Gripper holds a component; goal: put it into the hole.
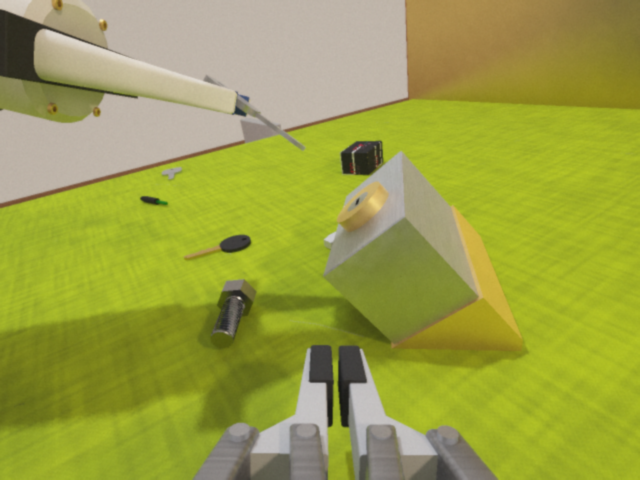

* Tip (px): (304, 149)
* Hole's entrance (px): (357, 201)
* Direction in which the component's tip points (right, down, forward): [0.81, 0.56, 0.14]
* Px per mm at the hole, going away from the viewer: 0.5
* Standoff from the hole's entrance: 37 mm
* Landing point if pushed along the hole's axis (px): (355, 202)
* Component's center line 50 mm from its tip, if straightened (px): (226, 68)
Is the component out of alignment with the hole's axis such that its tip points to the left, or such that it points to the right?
Right
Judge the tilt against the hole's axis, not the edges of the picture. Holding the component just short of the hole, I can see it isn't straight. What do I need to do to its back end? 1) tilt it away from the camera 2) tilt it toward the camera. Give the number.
2
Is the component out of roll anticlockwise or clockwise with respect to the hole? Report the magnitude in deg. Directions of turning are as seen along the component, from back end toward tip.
Can't tell exactly from this view: probably between 12° anticlockwise and 41° anticlockwise. I'd look again from closer, or from another side.
